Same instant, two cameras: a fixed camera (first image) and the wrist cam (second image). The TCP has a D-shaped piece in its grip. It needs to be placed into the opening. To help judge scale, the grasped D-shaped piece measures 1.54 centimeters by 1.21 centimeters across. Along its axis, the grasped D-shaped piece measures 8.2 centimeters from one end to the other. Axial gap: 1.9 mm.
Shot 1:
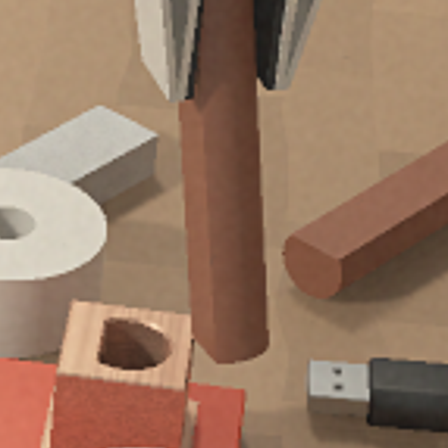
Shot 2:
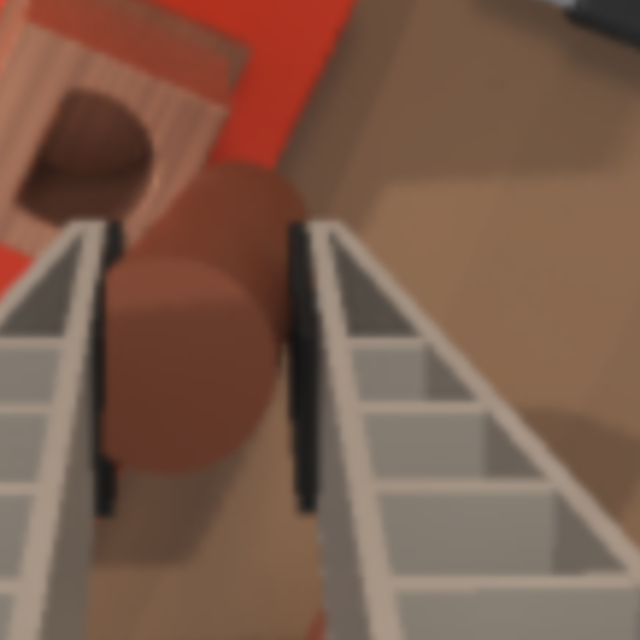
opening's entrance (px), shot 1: (127, 343)
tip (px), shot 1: (226, 345)
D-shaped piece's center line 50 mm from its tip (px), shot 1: (212, 89)
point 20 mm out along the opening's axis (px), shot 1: (136, 253)
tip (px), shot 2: (237, 233)
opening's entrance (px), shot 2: (80, 164)
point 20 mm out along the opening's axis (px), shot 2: (69, 226)
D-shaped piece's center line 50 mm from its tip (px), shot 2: (201, 300)
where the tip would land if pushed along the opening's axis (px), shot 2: (237, 227)
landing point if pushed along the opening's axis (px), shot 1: (225, 354)
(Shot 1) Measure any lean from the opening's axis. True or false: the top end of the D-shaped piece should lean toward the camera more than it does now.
True
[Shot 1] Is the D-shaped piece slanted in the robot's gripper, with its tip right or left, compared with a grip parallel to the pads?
right
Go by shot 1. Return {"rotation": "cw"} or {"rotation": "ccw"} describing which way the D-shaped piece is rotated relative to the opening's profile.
{"rotation": "ccw"}
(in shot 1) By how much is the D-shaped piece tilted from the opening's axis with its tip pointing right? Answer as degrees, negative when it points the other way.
9
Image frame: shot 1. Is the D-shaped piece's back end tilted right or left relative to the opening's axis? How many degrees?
left, 9°
